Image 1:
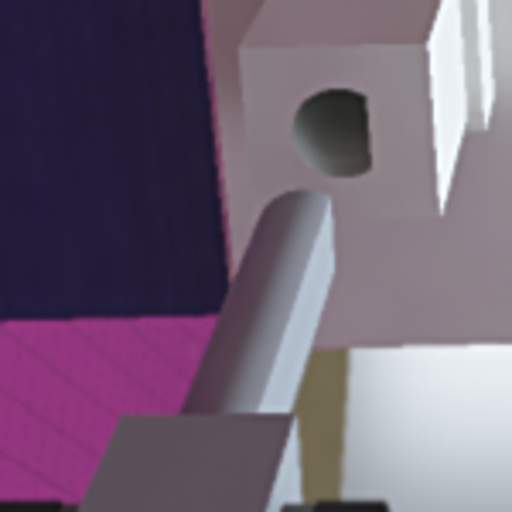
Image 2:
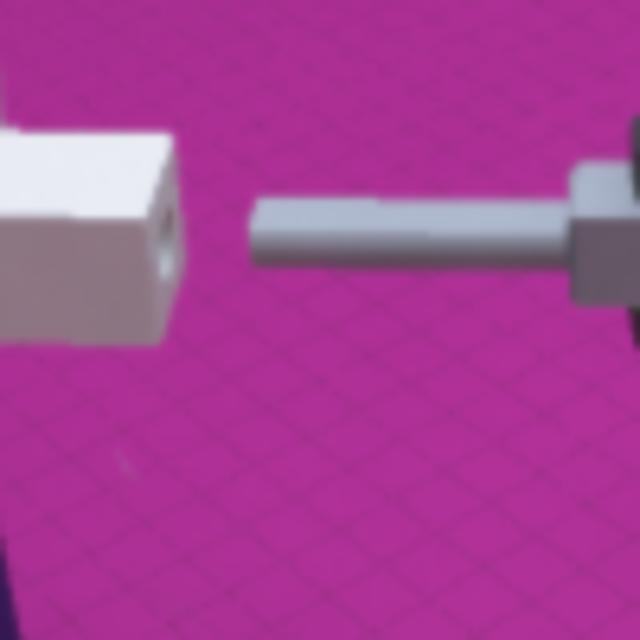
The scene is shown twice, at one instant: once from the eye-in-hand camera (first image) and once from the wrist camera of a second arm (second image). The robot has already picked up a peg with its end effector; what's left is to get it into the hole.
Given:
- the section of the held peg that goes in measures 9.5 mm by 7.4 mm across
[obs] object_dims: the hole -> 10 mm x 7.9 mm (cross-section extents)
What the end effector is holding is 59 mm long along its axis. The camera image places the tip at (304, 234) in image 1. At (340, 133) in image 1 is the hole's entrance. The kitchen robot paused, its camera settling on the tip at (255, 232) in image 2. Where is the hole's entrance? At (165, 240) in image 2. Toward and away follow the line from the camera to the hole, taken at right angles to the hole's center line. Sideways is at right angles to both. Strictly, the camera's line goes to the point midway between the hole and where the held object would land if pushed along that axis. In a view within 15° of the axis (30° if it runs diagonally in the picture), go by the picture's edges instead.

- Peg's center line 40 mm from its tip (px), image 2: (567, 235)
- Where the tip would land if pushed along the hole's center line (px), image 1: (324, 184)
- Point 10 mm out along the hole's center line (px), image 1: (322, 178)
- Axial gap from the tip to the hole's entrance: 11 mm
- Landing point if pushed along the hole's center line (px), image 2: (175, 230)
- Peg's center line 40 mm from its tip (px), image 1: (217, 479)
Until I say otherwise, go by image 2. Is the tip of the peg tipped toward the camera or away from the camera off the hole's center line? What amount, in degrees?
Away, 1°
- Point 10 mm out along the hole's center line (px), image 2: (243, 242)
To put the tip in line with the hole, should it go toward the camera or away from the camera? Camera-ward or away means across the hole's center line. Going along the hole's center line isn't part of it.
Toward
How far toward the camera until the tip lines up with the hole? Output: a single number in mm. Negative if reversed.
6
